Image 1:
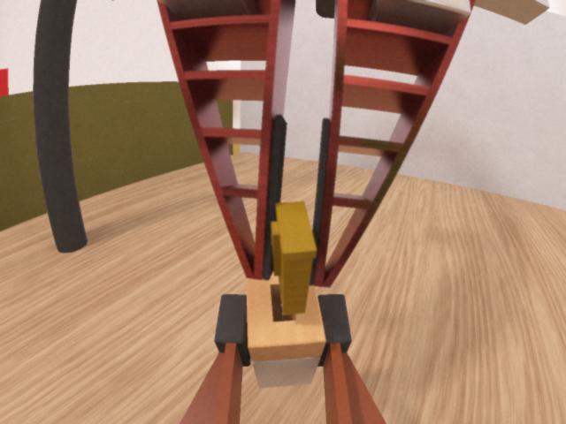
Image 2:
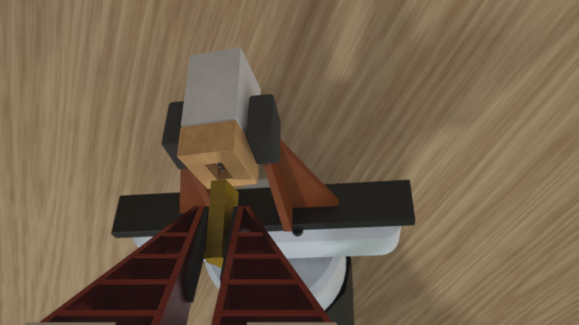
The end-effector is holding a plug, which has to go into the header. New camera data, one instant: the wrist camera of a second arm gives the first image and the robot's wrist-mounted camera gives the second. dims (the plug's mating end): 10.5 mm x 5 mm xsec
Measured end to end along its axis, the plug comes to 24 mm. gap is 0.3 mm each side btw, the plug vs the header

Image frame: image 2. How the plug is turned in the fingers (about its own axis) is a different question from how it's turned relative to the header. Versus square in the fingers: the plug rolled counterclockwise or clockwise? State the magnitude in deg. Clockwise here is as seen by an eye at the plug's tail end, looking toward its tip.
14.8° counterclockwise

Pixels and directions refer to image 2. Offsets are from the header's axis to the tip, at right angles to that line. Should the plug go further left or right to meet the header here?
left

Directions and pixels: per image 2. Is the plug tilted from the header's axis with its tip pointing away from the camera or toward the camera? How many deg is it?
2.2° toward

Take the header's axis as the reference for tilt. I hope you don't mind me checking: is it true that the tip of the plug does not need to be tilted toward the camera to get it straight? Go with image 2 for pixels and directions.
Yes

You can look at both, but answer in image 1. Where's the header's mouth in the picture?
x=282, y=301

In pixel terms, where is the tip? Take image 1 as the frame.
x=291, y=295

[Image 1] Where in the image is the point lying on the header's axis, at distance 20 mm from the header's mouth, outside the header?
x=283, y=250

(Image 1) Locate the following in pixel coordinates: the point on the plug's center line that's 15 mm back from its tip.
x=293, y=257

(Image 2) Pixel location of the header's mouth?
x=219, y=171

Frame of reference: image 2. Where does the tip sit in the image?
x=225, y=186

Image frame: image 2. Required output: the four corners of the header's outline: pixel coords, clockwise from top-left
x=204, y=164, x=221, y=162, x=233, y=178, x=217, y=180

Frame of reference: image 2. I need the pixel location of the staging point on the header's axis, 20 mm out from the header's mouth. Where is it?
x=214, y=231

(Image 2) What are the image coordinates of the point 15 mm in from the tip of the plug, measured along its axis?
x=222, y=232

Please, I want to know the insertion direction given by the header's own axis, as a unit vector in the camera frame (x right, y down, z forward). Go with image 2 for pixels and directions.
[0.00, -0.88, 0.47]

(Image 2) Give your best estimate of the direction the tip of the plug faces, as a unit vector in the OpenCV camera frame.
[0.00, -0.90, 0.43]

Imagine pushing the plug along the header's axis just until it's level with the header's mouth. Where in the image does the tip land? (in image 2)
x=226, y=172

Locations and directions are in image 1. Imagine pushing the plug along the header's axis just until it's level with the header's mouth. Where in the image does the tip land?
x=290, y=305

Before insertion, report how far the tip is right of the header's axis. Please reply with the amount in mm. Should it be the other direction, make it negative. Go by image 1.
+2

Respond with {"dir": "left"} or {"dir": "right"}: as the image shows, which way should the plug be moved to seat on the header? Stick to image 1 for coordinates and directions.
{"dir": "left"}
